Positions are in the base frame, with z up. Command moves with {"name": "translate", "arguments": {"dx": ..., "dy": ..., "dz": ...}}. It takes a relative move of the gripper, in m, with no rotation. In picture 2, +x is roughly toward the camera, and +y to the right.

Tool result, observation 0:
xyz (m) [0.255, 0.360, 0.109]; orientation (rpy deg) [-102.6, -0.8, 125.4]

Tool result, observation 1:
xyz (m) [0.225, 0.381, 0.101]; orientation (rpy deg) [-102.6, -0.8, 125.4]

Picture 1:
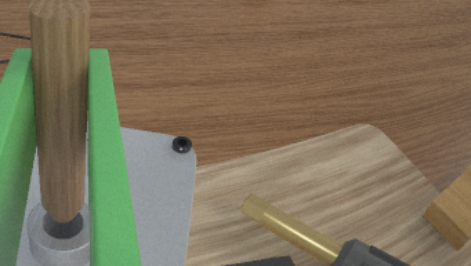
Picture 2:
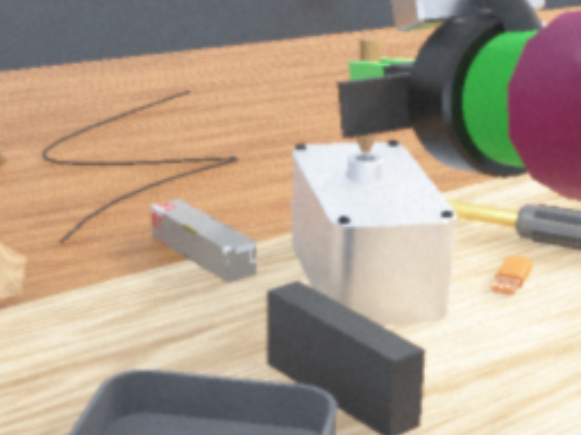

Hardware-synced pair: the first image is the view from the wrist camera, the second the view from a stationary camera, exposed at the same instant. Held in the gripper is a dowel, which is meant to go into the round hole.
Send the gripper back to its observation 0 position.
{"name": "translate", "arguments": {"dx": 0.030, "dy": -0.021, "dz": 0.008}}
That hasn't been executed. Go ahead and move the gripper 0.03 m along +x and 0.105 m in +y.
{"name": "translate", "arguments": {"dx": 0.030, "dy": 0.105, "dz": 0.000}}
